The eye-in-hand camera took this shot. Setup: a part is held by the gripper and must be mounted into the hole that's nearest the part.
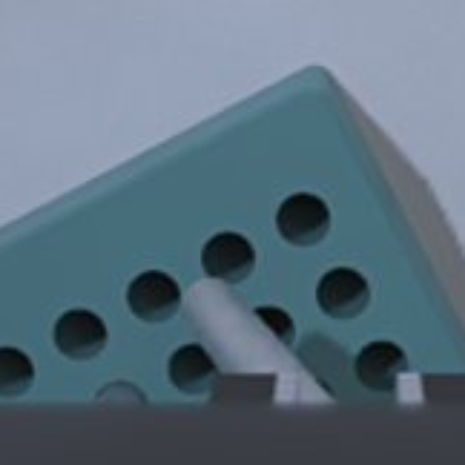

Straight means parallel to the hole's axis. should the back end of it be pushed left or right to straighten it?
left

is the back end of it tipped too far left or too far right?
right

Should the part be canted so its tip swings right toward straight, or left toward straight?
Right
